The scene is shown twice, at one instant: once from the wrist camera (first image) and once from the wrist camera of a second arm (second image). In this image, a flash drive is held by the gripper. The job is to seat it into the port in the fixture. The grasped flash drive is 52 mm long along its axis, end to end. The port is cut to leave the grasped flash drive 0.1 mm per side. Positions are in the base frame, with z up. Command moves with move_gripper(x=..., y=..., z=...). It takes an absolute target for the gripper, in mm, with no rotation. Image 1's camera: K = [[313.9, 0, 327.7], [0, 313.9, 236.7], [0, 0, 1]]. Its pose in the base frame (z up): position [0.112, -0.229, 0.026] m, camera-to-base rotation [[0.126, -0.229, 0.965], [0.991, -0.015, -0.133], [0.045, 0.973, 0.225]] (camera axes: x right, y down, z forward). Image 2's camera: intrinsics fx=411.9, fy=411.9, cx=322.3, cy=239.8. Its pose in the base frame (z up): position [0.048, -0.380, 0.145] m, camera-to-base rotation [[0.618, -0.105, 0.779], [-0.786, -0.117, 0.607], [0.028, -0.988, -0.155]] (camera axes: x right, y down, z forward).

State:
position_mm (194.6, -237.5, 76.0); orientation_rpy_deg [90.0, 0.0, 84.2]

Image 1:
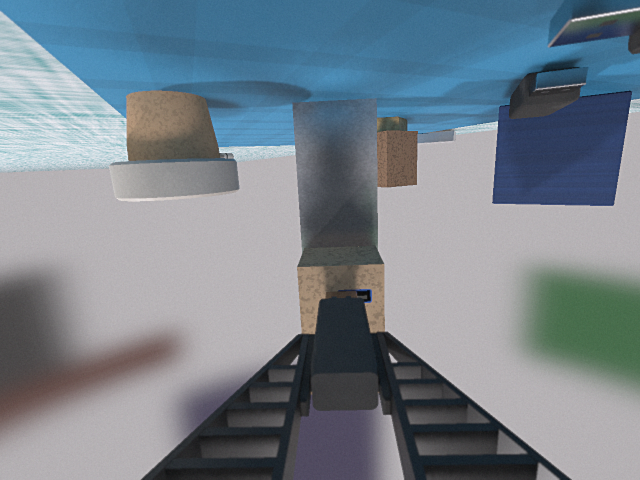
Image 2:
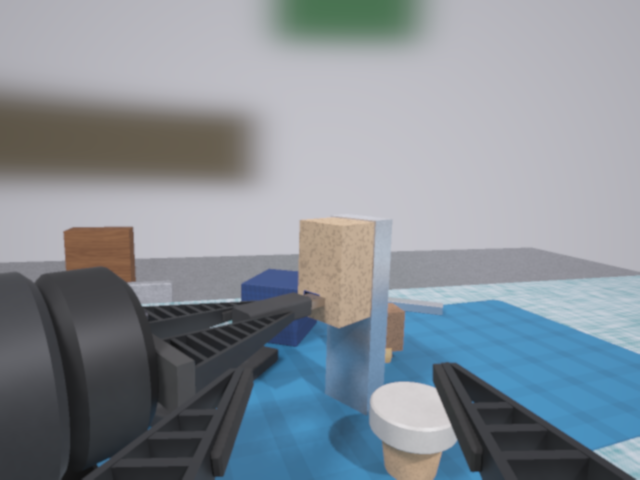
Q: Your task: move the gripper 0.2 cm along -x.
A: move_gripper(x=192.6, y=-237.5, z=76.0)

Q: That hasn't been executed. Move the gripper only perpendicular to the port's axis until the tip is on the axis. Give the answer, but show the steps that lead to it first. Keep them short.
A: Now at (194.6, -237.5, 76.0)
Move by (0.5, 5.2, 0.1)
x: 194.6 + 0.5 = 195.1
y: -237.5 + 5.2 = -232.3
z: 76.0 + 0.1 = 76.1
Answer: move_gripper(x=195.1, y=-232.3, z=76.1)
